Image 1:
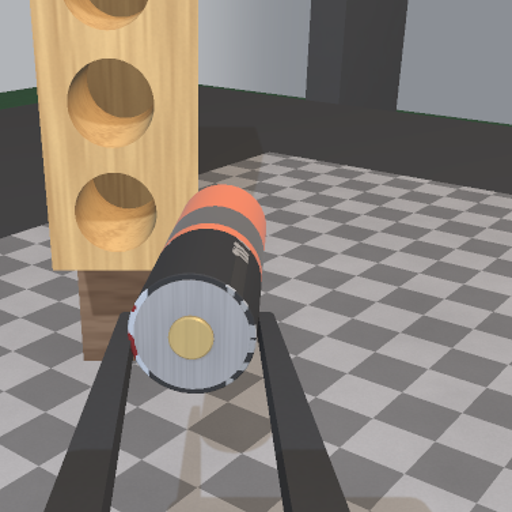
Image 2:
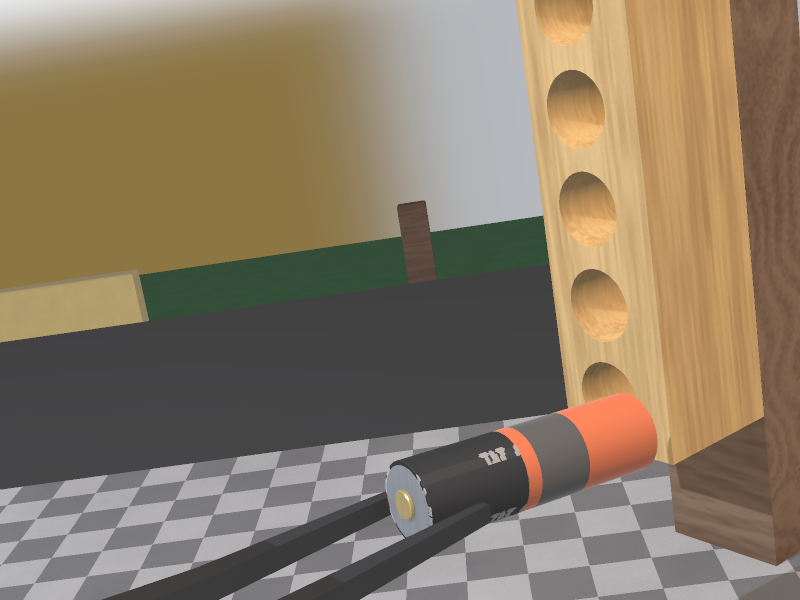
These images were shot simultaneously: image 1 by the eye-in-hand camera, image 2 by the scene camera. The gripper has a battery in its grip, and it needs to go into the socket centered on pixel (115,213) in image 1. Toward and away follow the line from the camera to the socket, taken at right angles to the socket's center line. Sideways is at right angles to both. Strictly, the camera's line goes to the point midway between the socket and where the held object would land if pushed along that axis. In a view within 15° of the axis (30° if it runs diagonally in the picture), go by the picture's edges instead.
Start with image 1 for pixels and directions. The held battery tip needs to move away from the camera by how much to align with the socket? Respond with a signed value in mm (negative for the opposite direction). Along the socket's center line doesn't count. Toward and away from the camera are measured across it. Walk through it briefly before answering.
Image 1: tip at [223, 227], socket at [115, 213]
Image 2: tip at [630, 430], socket at [609, 397]
Let g be the gap along the axis, d the offset away from image 1's camera, and s the offset to the right in image 1
s ≈ 27.6 mm
In image 1 it looks -4.7 mm out along the axis: 0.31 g + 0.93 d - 0.19 s = -4.7
In image 2 it looks -1.2 mm out along the axis: 0.75 g + 0.38 d - 0.54 s = -1.2
Solving: g = 21.6 mm, d = -6.6 mm
So: 6.6

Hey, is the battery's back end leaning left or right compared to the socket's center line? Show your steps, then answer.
Tip at [223, 227]
50 mm back along its center line: [203, 295]
If it were straight, that would be at [231, 313]
The difference has a component of 29.9 px left
At about 5.39 px/mm, that's 29.9 / 5.39 = 5.5 mm
Its back end leans asin(5.5 / 50) = 6° that way, so its tip points right
So: left

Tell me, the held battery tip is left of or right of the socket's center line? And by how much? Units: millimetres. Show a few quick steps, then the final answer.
Tip at [223, 227], socket at [115, 213]
Gap along the axis ≈ 21.7 mm
Pushed straight in, it lands at [220, 201]
Its miss has a component of 102.9 px right
Scale that way ≈ 3.73 px/mm
Offset = 102.9 / 3.73 = 27.6 mm
So: right, 27.6 mm

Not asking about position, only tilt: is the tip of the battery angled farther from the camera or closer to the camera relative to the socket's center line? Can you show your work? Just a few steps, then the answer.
If it were straight, the battery would be seen about 18° from end-on
It's seen about 15° from end-on
Its back end leans 18 - 15 = 3° closer to the camera, so its tip points farther from the camera
So: farther

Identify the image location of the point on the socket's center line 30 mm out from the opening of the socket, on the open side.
[104, 251]

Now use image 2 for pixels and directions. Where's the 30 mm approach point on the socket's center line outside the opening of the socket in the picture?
[536, 431]

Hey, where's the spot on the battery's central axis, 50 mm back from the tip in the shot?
[476, 481]

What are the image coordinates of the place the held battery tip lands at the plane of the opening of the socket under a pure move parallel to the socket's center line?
[683, 404]

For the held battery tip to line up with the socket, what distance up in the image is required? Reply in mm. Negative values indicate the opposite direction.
10.8

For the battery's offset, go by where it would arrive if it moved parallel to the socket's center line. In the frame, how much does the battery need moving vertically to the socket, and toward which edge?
10.8 mm, toward the top edge
